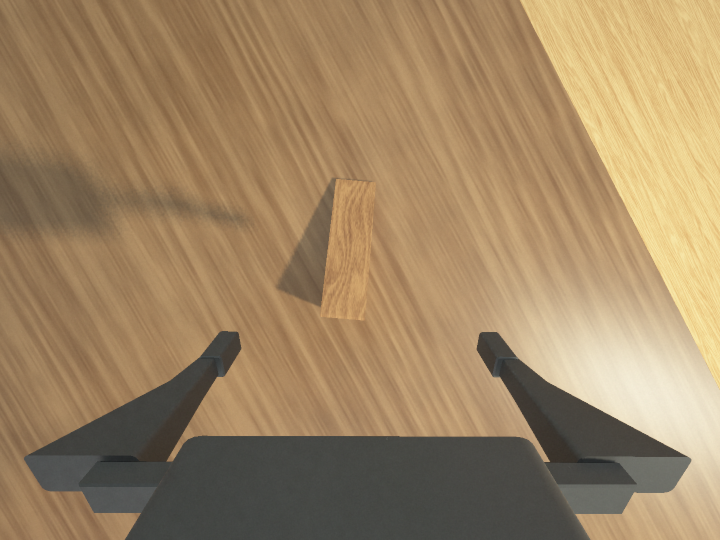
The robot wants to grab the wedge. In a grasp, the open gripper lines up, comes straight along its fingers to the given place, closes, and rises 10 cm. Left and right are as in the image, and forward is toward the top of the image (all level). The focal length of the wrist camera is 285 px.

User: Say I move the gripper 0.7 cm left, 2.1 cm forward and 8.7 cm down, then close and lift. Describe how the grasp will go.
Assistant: The fingers miss it, and close on air.

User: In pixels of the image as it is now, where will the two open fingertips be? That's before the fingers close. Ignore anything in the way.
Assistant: (279, 279) and (419, 280)

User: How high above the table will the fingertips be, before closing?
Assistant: 3.2 cm
